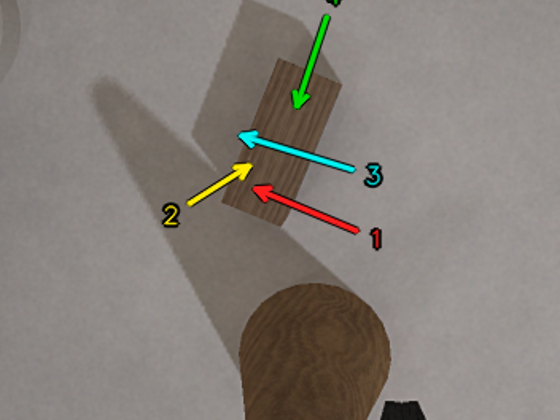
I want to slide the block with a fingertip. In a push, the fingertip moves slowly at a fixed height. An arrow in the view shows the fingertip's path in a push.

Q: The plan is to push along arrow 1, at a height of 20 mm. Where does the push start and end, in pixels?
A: From (356, 230) to (256, 189)

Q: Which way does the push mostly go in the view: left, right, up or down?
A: left

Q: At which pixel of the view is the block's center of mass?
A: (283, 141)

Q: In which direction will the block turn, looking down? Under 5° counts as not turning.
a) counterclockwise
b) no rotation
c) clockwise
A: c
